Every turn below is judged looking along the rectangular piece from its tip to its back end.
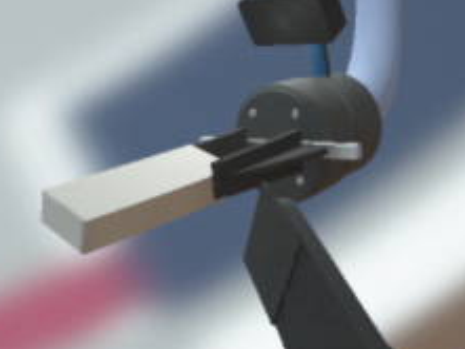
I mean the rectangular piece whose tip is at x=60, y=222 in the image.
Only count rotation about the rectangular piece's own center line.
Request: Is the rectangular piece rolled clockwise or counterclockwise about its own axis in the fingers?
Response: clockwise
